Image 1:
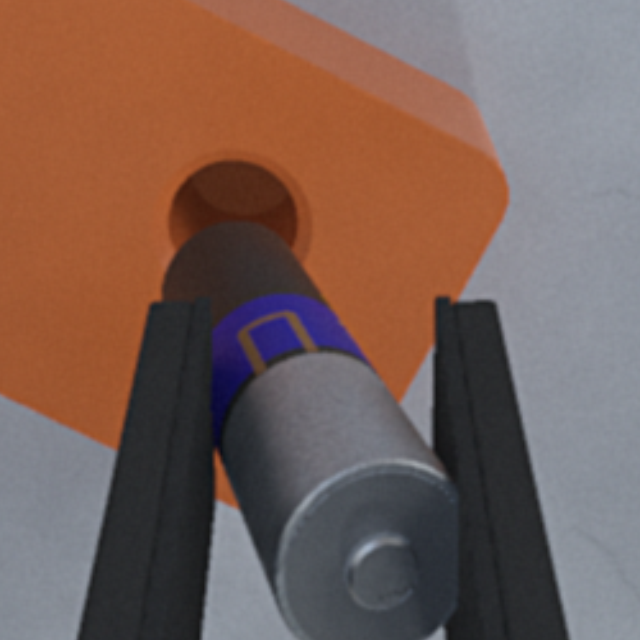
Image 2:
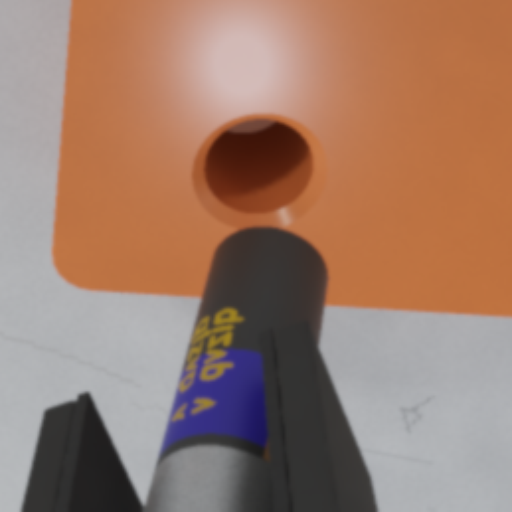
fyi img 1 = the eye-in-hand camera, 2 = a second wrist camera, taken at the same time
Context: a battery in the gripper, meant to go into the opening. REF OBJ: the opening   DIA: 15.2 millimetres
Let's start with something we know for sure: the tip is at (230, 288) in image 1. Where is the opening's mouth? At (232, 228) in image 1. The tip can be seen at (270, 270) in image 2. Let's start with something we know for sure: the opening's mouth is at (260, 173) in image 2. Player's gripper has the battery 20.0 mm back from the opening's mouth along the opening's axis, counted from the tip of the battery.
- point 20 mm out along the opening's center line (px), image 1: (219, 299)
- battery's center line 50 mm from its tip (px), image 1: (378, 565)
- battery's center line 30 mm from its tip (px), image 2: (227, 476)
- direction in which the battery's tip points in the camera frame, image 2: [0.18, -0.50, 0.85]
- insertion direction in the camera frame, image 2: [-0.06, -0.40, 0.91]
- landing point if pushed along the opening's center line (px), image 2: (255, 183)
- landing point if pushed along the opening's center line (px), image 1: (242, 218)
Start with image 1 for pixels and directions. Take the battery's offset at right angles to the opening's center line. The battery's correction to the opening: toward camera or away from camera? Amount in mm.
Away from camera, 1.3 mm.
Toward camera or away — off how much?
1.3 mm toward the camera.
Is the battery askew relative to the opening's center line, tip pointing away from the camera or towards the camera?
away
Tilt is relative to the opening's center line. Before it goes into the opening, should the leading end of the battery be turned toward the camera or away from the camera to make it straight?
toward
